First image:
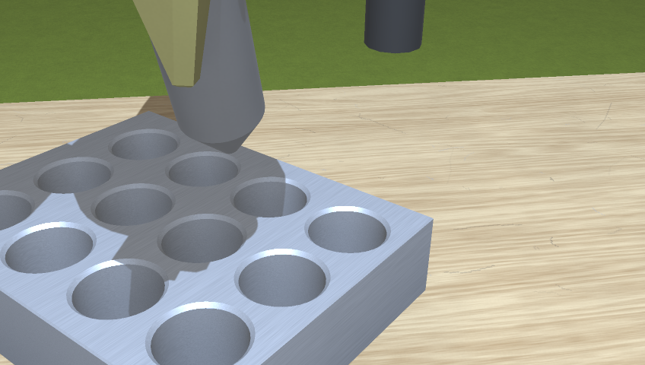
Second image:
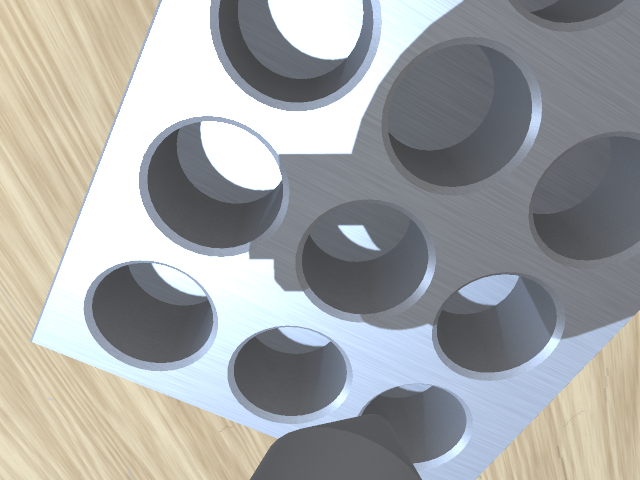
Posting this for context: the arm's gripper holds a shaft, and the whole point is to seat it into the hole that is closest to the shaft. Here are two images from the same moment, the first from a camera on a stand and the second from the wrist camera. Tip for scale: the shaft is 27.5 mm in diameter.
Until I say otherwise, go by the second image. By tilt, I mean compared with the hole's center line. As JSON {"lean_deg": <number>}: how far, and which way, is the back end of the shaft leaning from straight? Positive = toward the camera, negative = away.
{"lean_deg": 6}
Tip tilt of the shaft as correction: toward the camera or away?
As correction, the tip should be tilted 6° toward the camera.
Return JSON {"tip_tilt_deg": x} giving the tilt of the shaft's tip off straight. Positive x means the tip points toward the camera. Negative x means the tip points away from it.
{"tip_tilt_deg": -6}
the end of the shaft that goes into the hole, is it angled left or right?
right
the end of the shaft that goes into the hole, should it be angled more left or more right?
left
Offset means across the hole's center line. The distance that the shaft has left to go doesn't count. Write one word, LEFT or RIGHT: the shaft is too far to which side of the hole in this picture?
LEFT
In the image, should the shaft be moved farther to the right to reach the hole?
Yes
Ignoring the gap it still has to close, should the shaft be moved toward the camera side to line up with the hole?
Yes
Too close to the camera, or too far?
Too far.
